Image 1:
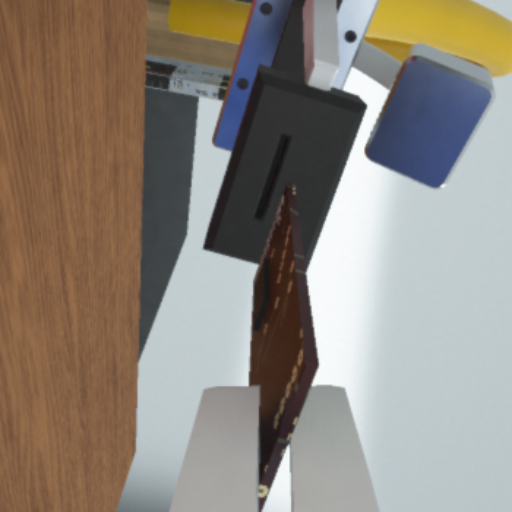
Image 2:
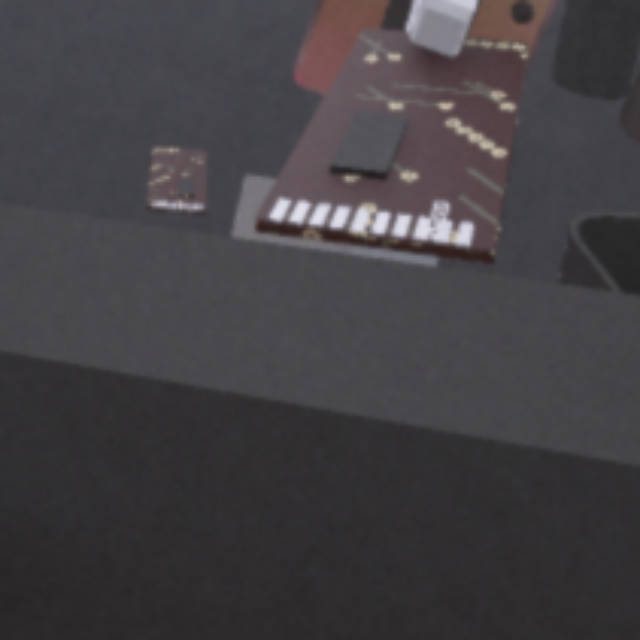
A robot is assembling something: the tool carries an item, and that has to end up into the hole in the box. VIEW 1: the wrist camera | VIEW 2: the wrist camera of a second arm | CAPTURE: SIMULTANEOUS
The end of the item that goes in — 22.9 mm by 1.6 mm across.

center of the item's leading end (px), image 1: (273, 233)
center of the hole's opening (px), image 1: (271, 178)
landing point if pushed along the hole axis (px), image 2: (299, 429)

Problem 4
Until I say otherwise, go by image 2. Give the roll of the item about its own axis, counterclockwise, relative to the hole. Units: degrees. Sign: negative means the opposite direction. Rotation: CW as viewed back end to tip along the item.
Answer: 0
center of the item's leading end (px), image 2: (370, 242)

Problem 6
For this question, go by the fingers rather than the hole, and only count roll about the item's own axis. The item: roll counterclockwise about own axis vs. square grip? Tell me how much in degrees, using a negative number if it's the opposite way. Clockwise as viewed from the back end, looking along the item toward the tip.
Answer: -18
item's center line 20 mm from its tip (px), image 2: (407, 142)
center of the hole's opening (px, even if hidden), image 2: (336, 448)
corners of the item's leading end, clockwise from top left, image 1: (286, 182), (294, 185), (260, 281), (253, 279)
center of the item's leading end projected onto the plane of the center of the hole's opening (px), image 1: (272, 189)
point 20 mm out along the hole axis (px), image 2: (390, 283)
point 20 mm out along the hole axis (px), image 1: (272, 211)
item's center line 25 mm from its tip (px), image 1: (275, 306)

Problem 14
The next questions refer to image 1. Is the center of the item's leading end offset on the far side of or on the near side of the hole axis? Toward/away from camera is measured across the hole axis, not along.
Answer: far side

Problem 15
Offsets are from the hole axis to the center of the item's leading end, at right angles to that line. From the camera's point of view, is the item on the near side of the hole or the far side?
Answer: The far side.
